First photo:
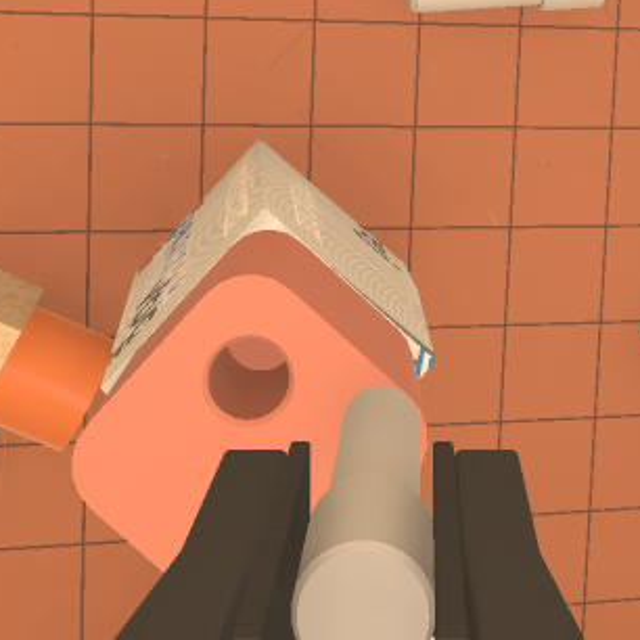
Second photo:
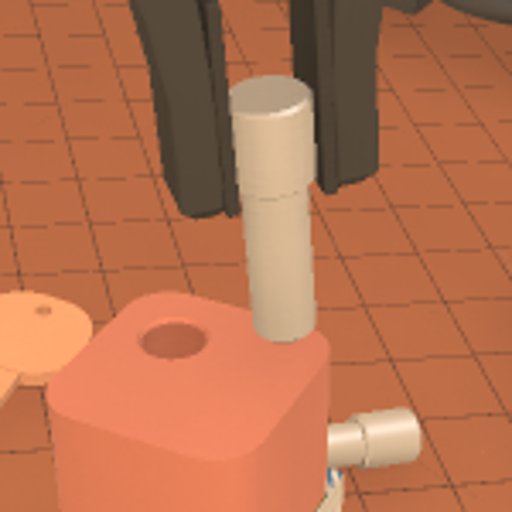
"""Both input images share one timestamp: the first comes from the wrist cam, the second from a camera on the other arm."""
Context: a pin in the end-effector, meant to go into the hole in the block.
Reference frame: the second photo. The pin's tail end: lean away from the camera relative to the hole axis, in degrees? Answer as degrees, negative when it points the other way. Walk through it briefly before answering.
If it were straight, the pin would be seen about 55° from end-on
It's seen about 53° from end-on
Its tail end leans 55 - 53 = 2° nearer to the camera, so its tip points further from the camera
So: -2
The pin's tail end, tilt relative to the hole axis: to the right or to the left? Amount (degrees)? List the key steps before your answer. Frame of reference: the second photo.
Tip at (285, 329)
30 mm back along its center line: (270, 142)
If it were straight, that would be at (285, 138)
The difference has a component of 15.1 px to the left
At about 7.81 px/mm, that's 15.1 / 7.81 = 1.9 mm
Its tail end leans asin(1.9 / 30) = 4° that way, so its tip points to the right
So: Left, 4°
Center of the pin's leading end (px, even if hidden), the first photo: (381, 420)
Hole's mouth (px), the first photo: (248, 381)
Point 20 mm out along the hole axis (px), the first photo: (226, 456)
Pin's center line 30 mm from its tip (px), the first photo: (367, 566)
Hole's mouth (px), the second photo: (173, 337)
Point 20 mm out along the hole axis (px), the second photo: (166, 216)
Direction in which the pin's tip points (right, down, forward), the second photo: [0.13, 0.78, 0.61]
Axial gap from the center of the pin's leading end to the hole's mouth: 1.2 mm
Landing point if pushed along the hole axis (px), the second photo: (285, 336)
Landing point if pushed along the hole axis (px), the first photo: (381, 416)
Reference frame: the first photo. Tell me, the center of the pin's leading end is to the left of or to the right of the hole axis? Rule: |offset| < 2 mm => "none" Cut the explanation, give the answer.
Right
